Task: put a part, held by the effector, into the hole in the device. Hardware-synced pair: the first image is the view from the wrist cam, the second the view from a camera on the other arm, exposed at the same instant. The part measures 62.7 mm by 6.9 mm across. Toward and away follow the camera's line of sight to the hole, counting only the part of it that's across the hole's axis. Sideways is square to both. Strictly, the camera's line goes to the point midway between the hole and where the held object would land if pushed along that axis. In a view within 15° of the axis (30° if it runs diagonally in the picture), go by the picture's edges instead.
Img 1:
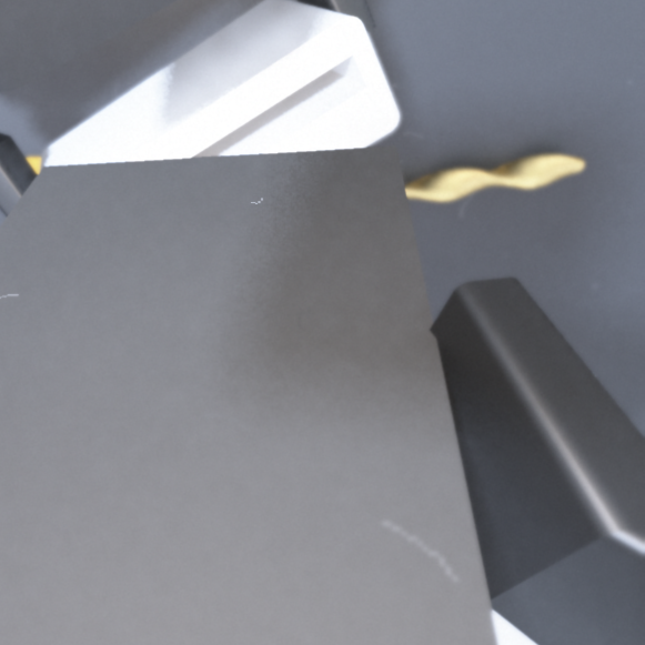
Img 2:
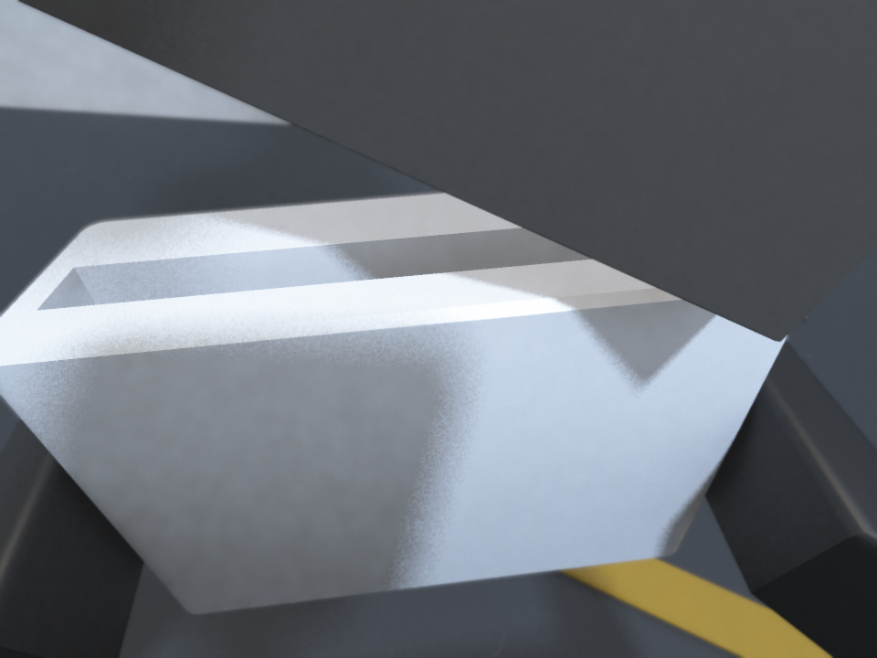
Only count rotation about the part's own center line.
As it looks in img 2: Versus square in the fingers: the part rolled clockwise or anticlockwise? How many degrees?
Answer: anticlockwise, 8°

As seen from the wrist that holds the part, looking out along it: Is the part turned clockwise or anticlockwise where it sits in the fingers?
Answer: anticlockwise

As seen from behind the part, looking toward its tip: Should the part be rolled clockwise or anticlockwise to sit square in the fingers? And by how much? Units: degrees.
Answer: clockwise, 8°

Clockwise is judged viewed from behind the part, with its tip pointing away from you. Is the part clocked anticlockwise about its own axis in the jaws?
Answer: yes
